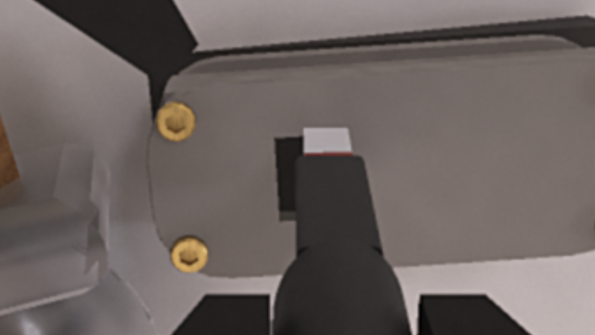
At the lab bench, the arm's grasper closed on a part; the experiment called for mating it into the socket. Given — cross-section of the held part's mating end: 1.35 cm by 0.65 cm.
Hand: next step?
Swing the part's back end 3 deg right and 2 deg to the near side, pivoting on its tip. Twist it 3 deg counterclockwise, as seen from its back end. Move the part 0.43 cm left and 0.34 cm to the far side. Then slide it straight in.
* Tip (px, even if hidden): [325, 168]
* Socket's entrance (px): [299, 178]
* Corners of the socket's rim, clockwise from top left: [274, 137], [319, 134], [323, 218], [279, 221]
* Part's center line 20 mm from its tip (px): [330, 224]
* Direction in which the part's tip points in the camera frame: [0.03, -0.36, 0.93]
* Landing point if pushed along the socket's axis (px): [321, 153]
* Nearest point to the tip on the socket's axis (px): [302, 194]
